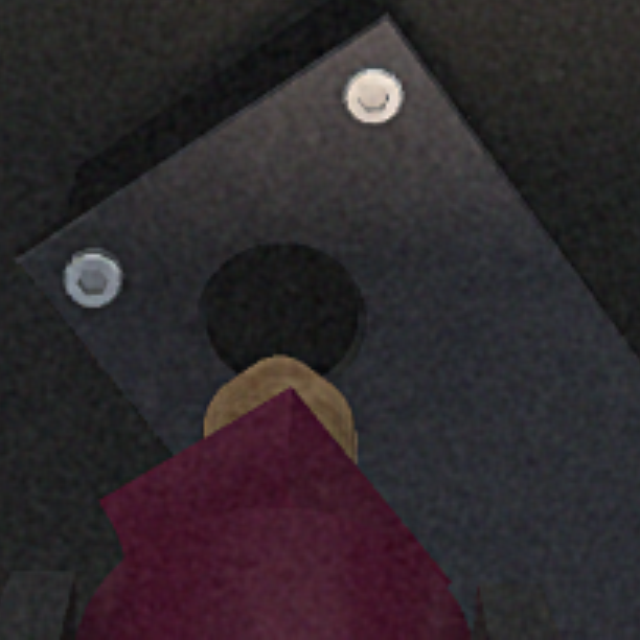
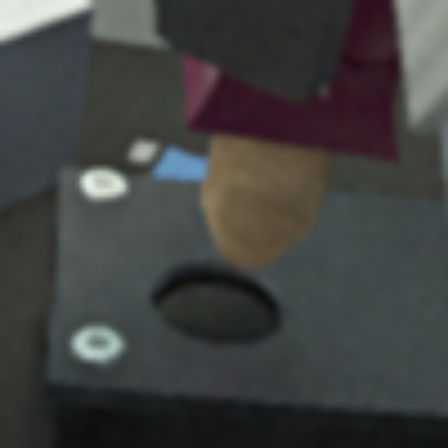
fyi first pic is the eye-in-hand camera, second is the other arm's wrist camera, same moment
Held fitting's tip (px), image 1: [279, 387]
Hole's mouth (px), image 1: [281, 320]
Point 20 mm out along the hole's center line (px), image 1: [281, 425]
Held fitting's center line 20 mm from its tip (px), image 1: [277, 523]
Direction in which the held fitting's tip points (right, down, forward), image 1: [0.00, -0.35, 0.94]
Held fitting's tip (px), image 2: [246, 250]
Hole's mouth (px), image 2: [219, 302]
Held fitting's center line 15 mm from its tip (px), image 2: [274, 147]
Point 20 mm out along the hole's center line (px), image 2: [243, 160]
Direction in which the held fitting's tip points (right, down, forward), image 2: [-0.11, 0.82, 0.57]
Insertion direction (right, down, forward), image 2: [-0.05, 0.86, 0.51]
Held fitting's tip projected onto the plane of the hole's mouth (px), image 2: [235, 310]
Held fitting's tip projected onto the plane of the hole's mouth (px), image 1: [279, 342]
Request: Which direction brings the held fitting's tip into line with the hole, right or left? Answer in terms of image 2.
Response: Left
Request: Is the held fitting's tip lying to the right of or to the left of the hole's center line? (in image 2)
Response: Right
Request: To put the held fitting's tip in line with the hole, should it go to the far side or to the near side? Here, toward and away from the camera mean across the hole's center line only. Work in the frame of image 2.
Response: Far side
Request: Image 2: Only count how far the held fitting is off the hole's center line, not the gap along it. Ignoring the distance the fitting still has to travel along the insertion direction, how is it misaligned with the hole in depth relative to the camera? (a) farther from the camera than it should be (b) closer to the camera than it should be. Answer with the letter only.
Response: b
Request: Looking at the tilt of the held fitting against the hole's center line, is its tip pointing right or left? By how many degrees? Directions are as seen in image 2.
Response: 5° left
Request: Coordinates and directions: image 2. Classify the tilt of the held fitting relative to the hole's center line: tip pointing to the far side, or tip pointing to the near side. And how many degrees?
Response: 3° to the far side
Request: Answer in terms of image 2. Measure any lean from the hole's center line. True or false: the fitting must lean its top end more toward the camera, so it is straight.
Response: False
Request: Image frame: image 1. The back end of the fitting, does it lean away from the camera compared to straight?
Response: Yes
